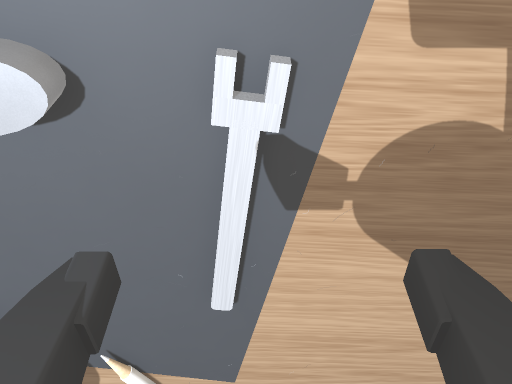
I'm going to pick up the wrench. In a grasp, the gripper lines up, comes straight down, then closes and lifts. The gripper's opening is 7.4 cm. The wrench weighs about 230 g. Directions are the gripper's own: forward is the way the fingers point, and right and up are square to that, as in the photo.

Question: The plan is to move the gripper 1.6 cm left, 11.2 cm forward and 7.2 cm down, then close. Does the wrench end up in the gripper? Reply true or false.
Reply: true

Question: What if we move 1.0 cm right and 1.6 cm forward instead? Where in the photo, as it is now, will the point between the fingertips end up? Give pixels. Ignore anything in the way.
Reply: (295, 224)

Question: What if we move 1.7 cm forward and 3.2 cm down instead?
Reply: (261, 292)

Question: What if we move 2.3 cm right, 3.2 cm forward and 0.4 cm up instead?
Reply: (336, 177)

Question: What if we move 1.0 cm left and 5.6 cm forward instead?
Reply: (232, 148)
